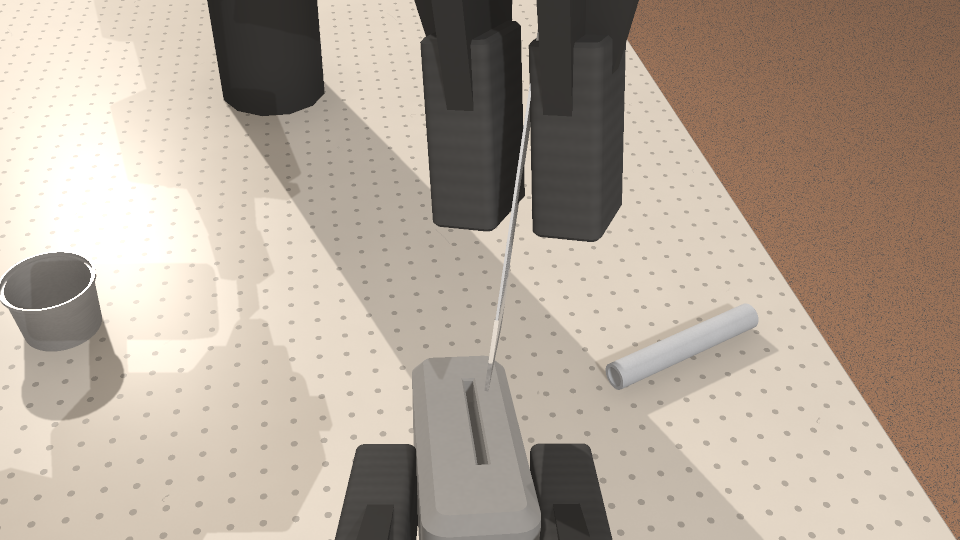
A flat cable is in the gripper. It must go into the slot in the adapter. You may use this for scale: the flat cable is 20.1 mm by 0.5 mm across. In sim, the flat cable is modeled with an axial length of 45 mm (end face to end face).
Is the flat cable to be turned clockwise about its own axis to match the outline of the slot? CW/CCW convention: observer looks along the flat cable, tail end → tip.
no
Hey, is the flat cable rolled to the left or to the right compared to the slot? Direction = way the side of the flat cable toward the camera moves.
left
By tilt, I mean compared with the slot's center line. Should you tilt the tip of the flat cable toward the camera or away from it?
away
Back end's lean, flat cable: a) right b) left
a
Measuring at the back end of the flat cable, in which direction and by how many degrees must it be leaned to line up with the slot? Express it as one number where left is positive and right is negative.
+7°
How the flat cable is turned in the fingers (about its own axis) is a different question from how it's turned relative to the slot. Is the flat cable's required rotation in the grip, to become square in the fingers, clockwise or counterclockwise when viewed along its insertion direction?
Clockwise
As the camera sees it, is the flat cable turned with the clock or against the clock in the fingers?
against
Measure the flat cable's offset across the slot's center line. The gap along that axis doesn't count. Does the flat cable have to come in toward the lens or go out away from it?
in
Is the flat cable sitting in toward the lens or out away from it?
out
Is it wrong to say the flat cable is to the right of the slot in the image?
No
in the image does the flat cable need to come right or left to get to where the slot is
left
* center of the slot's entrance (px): x=475, y=418
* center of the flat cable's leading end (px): x=493, y=357
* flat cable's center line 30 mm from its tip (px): x=524, y=145
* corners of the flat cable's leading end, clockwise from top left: x=497, y=328, x=501, y=328, x=488, y=390, x=484, y=389
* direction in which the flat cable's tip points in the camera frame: [-0.13, 0.93, 0.36]
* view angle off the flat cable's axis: 64 degrees
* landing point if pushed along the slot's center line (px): x=492, y=404
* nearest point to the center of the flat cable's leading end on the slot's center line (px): x=475, y=370
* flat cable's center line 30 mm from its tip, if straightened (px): x=496, y=146
